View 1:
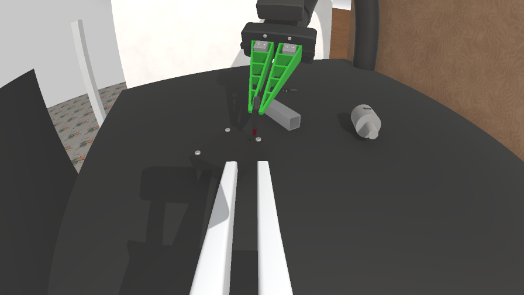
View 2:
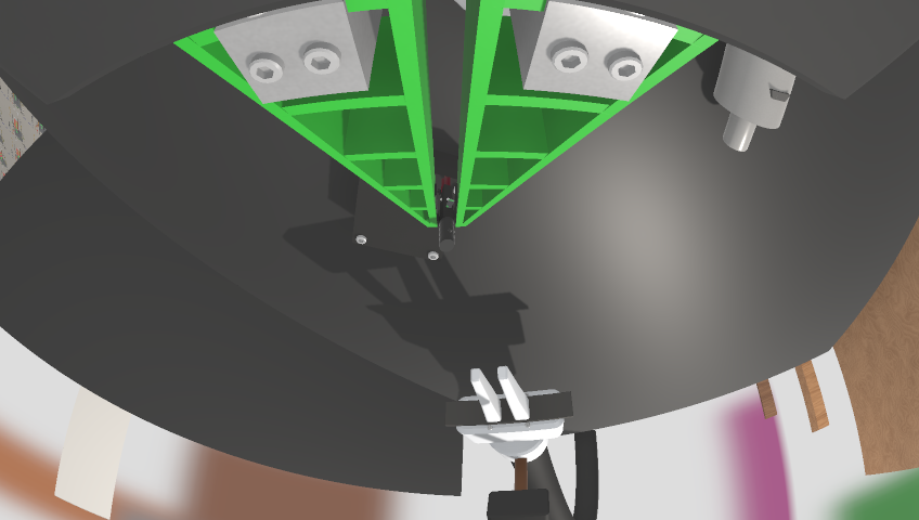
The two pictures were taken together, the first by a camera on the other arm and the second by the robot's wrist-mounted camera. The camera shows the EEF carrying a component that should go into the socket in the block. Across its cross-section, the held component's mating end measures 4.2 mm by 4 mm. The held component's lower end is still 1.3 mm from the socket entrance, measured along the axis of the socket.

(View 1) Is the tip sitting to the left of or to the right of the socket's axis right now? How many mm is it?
Right, 6 mm
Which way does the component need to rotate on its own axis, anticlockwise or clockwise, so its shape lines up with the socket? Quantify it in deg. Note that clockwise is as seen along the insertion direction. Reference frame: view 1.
Can't tell exactly from this view: probably between 5° clockwise and 32° anticlockwise. A closer look or another angle would help.
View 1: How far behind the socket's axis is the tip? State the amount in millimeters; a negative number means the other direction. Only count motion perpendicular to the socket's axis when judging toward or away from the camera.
8
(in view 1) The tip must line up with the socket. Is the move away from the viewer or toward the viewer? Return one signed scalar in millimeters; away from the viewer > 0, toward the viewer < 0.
-8
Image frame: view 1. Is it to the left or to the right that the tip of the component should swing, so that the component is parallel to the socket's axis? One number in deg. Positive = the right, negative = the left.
5
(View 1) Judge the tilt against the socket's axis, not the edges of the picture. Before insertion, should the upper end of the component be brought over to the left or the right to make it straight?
left
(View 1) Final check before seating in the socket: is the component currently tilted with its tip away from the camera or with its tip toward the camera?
It is tilted with its tip 3° toward the camera.
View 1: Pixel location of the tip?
(254, 134)
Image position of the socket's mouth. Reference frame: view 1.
(249, 139)
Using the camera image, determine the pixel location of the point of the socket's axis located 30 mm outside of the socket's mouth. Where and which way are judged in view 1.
(248, 116)
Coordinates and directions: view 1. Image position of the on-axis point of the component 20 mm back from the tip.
(255, 119)
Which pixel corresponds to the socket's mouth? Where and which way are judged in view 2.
(440, 191)
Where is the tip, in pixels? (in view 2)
(446, 178)
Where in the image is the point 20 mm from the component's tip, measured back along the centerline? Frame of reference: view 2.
(446, 204)
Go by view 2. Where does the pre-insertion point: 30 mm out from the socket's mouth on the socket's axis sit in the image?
(435, 236)
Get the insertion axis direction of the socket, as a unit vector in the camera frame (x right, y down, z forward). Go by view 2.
[0.04, -0.78, 0.63]
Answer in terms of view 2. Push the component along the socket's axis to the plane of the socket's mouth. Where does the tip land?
(446, 177)
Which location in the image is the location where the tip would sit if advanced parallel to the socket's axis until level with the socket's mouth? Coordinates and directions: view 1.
(254, 135)
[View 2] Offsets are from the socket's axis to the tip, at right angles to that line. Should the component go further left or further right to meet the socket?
left
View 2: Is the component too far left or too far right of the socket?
right
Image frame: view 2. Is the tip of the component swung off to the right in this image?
No.
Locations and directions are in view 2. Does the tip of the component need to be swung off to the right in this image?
Yes.
